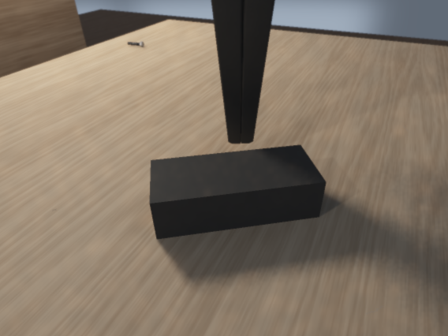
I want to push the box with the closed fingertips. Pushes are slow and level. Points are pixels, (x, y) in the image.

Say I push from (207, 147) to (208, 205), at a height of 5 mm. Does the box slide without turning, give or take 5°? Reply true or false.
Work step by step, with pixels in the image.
In the image, it goes mostly down.
The center of mass is at (234, 188). Projected to the push's height, it's at (234, 197).
The push's line passes left of the center of mass.
Pushing down, left of the center of mass, turns it counterclockwise.
Answer: false
